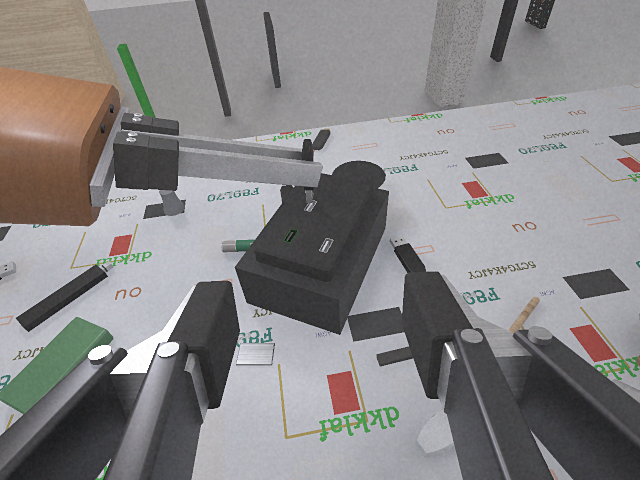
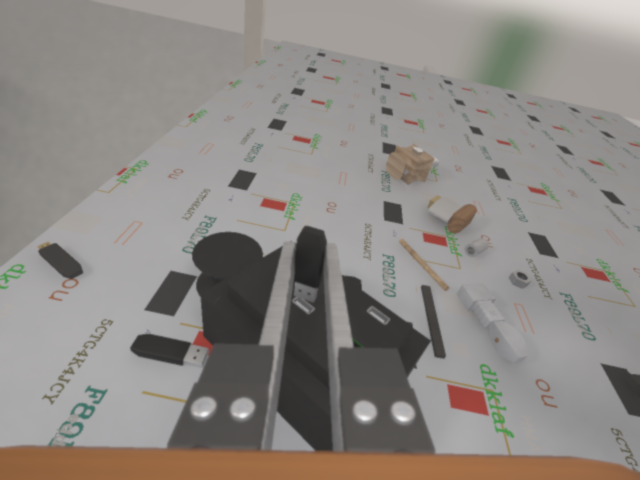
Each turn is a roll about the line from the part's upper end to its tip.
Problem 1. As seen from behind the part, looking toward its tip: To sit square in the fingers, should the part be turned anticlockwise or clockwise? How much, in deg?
20 degrees anticlockwise
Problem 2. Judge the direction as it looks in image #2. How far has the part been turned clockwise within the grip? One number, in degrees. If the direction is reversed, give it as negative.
20
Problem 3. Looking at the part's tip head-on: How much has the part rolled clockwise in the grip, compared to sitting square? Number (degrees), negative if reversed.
-20
